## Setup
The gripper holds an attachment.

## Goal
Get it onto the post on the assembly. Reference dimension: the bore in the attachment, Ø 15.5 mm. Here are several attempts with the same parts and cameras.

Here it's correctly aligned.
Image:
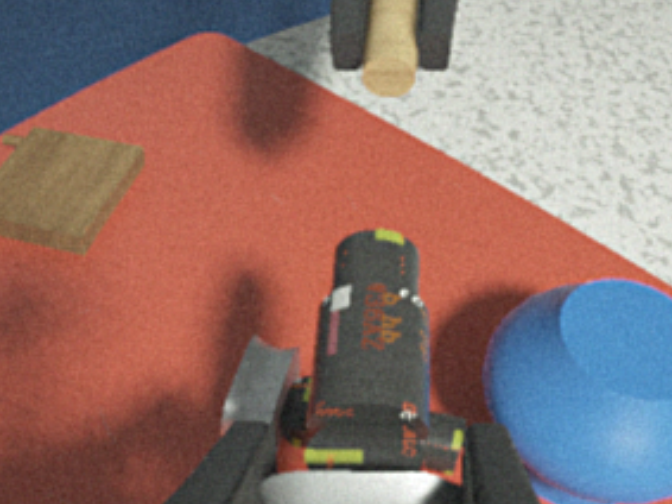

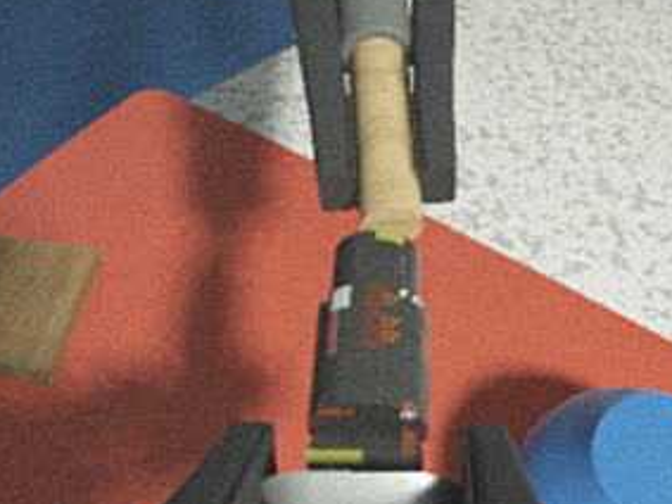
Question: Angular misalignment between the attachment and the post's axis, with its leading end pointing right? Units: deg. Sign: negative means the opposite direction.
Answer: 6

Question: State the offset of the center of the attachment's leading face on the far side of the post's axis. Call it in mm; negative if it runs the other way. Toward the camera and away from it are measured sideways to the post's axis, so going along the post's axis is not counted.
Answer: -2.9

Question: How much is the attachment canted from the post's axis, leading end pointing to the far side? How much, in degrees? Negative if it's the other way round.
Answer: 3

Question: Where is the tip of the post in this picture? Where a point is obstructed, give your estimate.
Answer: [391, 226]

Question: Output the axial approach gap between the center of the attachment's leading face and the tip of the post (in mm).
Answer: 9.5 mm

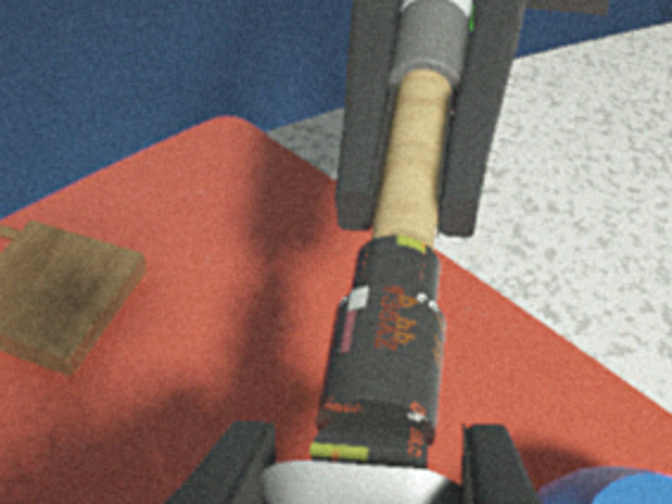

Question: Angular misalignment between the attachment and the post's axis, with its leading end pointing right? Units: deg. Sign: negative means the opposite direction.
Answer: 0

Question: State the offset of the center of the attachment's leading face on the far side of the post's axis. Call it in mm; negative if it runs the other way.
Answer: 0.1

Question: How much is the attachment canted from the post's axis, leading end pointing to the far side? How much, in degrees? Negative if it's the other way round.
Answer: 0

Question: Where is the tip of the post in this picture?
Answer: [401, 250]

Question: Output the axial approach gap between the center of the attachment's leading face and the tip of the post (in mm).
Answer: 3.5 mm
